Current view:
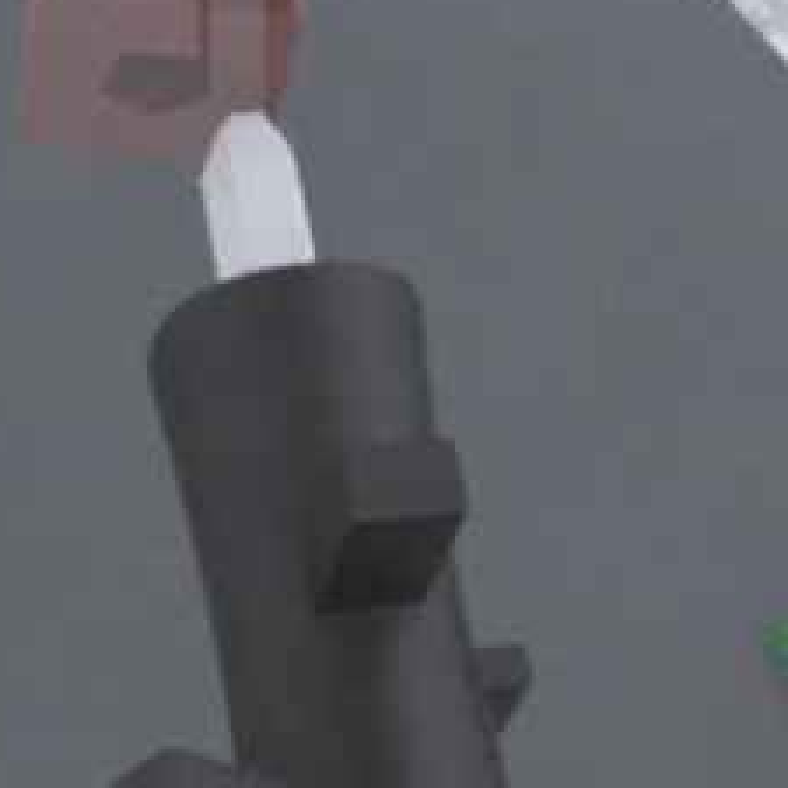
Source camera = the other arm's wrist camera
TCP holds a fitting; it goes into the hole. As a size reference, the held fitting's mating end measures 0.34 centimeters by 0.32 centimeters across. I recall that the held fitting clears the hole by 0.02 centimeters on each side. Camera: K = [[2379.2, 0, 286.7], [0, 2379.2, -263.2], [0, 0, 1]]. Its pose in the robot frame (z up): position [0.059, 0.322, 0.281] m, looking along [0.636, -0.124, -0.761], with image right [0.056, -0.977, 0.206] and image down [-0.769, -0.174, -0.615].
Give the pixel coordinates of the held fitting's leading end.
[243, 125]

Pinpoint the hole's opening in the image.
[155, 83]

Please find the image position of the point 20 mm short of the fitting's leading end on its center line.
[353, 694]

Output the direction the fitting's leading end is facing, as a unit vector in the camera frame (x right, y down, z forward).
[-0.18, -0.74, 0.65]

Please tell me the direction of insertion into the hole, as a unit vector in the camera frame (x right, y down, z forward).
[-0.02, -0.73, 0.68]

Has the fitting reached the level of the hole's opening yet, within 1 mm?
yes

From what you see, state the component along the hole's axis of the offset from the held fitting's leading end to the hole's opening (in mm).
0.3 mm

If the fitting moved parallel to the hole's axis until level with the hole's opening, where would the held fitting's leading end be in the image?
[242, 118]

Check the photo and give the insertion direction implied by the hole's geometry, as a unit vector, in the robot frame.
[1.00, 0.06, -0.08]

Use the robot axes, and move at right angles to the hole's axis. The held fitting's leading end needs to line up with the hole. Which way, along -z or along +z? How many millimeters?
+z, 1.5 mm

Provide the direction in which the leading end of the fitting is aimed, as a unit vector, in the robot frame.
[0.97, 0.22, -0.08]

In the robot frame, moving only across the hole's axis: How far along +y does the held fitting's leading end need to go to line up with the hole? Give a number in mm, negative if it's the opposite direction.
3.4

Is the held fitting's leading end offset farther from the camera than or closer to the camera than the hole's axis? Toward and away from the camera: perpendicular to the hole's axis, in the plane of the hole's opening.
farther

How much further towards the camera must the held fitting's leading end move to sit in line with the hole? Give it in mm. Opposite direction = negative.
2.1

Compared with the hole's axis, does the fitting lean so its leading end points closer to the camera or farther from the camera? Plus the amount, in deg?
closer, 1 degree

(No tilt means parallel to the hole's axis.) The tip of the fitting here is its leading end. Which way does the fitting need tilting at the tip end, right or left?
Right

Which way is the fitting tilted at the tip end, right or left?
Left
